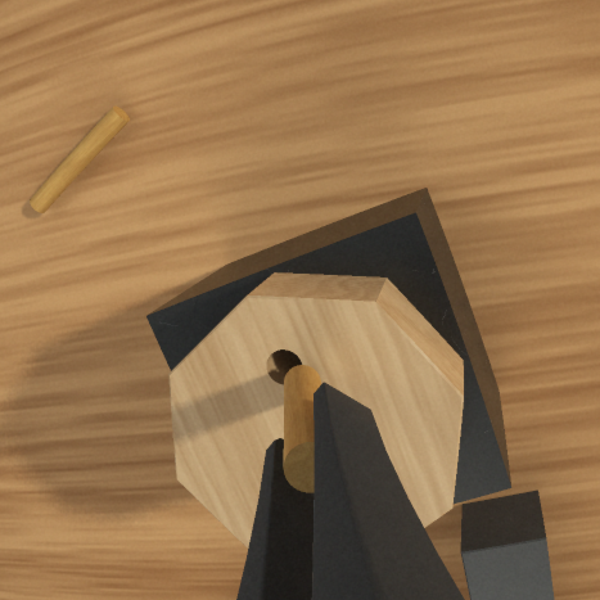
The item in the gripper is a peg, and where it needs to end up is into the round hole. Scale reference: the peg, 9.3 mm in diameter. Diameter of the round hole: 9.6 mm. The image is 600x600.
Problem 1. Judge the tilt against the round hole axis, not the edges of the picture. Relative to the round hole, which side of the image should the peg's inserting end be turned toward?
Right
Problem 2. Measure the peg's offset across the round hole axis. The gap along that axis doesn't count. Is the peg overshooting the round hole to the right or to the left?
right
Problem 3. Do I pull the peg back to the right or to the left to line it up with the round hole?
left
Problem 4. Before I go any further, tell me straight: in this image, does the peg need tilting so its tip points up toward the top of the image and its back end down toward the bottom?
Yes
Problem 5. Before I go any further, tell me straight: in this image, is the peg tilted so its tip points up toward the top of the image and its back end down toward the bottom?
No
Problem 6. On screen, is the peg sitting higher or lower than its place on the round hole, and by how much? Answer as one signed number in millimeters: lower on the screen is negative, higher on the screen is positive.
-3 mm
